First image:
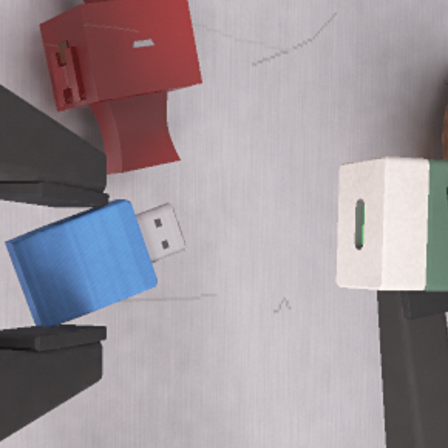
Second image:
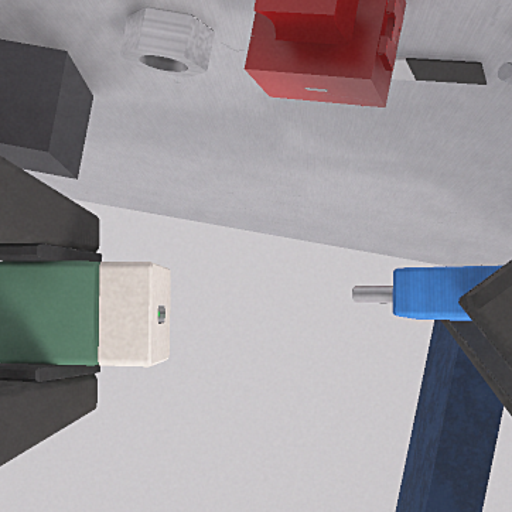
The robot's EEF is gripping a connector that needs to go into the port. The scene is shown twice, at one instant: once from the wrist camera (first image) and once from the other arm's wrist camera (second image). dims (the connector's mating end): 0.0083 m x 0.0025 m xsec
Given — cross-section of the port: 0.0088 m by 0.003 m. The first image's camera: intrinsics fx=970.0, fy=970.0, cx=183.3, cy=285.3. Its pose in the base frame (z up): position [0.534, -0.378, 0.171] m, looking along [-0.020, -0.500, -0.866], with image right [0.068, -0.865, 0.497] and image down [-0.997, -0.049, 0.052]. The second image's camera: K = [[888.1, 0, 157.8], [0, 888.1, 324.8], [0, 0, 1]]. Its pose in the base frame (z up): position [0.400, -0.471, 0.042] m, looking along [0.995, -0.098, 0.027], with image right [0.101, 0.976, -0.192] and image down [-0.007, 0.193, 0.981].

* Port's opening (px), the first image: (359, 224)
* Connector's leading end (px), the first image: (177, 226)
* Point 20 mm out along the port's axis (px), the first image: (250, 219)
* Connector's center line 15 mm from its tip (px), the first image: (92, 259)
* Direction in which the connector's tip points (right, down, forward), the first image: [0.89, -0.36, 0.29]
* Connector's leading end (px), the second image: (359, 295)
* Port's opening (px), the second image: (161, 314)
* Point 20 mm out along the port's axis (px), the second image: (286, 316)
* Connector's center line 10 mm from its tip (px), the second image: (425, 294)
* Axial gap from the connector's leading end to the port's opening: 31.3 mm
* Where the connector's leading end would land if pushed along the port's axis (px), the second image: (160, 292)
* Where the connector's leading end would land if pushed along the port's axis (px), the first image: (349, 232)

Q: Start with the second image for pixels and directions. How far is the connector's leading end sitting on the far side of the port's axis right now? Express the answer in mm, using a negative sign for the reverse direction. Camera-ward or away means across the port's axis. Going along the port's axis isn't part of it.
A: -1.3

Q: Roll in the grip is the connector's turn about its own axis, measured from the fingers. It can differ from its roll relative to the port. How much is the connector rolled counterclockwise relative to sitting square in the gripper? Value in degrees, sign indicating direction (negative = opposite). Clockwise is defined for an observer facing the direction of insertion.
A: -3.1

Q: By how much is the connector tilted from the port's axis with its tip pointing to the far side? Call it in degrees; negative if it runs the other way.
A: 21.9

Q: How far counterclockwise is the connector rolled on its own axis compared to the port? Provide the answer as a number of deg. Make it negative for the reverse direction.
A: -2.5
